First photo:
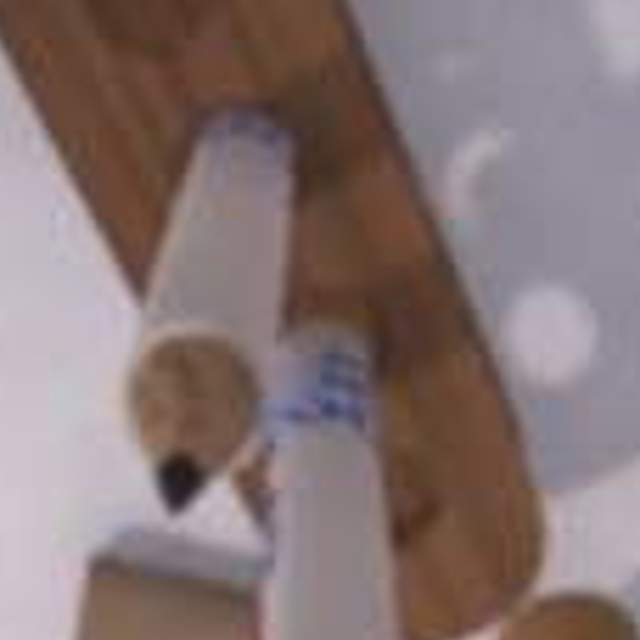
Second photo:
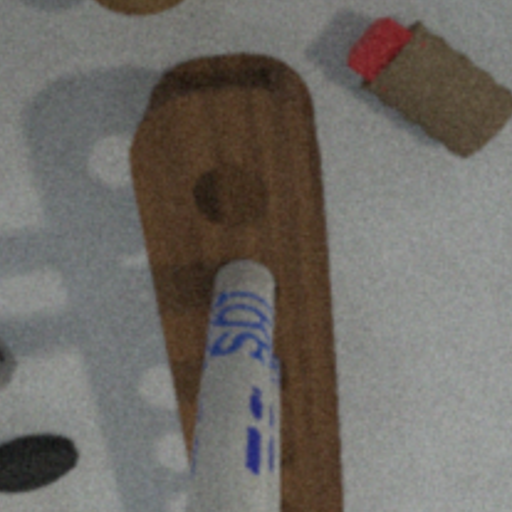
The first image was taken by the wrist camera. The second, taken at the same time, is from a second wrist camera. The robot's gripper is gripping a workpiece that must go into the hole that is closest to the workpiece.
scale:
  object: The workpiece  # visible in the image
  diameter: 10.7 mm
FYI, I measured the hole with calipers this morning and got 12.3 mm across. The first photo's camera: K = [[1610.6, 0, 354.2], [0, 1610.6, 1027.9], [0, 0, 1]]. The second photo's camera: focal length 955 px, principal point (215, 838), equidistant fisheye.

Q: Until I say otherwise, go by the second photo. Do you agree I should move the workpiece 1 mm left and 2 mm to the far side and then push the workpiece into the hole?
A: Yes. It's already straight, so go ahead.
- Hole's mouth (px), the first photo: (322, 347)
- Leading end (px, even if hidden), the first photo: (321, 366)
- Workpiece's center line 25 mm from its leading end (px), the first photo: (324, 439)
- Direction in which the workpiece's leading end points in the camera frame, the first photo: [-0.03, -0.62, 0.78]
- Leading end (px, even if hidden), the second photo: (244, 282)
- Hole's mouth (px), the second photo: (240, 291)
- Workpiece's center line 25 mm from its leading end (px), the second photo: (239, 347)
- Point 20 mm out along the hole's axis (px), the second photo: (237, 342)
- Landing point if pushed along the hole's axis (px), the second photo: (244, 282)
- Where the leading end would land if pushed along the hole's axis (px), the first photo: (321, 366)
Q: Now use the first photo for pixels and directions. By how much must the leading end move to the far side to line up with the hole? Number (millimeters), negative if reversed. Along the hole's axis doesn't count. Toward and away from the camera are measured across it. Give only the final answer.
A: -2
